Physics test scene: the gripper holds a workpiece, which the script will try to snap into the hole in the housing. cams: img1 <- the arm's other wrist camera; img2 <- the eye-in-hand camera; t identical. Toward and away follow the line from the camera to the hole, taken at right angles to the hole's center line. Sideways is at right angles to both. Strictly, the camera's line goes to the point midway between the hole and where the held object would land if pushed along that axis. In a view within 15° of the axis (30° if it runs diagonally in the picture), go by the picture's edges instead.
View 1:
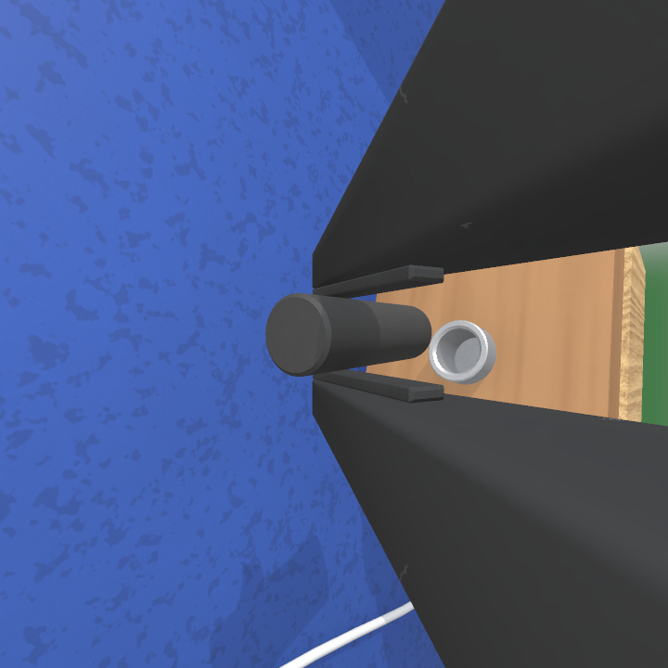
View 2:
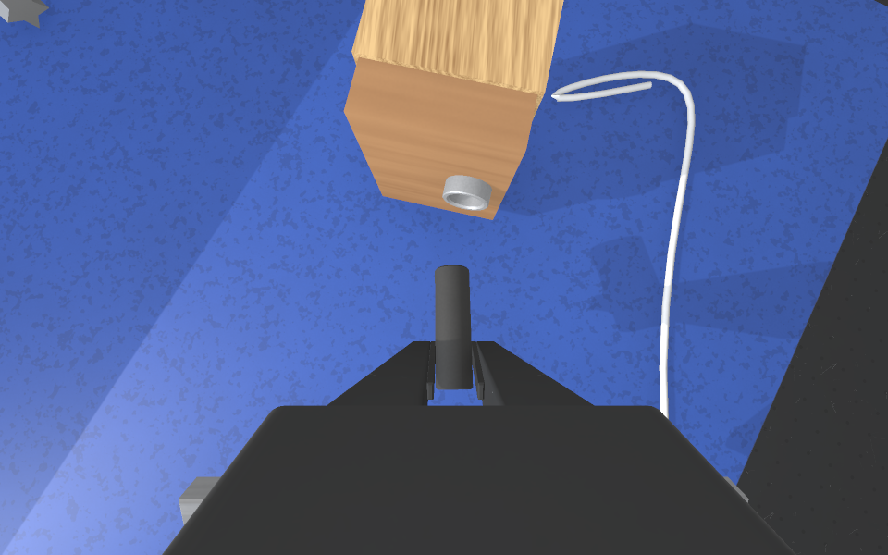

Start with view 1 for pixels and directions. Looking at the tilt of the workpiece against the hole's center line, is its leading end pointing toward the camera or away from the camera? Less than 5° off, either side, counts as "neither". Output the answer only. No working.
away

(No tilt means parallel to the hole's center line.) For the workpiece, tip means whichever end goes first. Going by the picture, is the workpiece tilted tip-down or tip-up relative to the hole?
tip-up

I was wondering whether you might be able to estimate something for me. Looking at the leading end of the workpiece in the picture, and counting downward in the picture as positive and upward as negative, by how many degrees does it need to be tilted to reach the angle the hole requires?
+9°

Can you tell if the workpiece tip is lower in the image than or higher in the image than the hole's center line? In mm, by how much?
lower, 0.8 mm

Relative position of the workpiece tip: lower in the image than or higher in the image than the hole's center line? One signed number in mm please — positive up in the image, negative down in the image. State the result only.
-0.8
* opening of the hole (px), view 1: [456, 350]
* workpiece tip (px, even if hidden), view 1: [407, 332]
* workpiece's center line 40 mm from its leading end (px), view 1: [306, 334]
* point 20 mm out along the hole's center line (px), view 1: [421, 335]
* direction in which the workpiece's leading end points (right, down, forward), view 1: [0.55, -0.01, 0.84]
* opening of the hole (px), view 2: [465, 202]
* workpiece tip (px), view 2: [452, 269]
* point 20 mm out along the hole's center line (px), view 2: [453, 252]
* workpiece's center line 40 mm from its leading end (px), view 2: [454, 379]
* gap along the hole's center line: 26.6 mm
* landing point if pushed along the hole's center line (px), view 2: [466, 202]
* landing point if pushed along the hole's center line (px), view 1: [455, 352]

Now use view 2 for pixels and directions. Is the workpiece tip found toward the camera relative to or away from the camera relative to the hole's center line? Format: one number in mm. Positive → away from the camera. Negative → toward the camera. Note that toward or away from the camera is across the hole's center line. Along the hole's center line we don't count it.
0.2
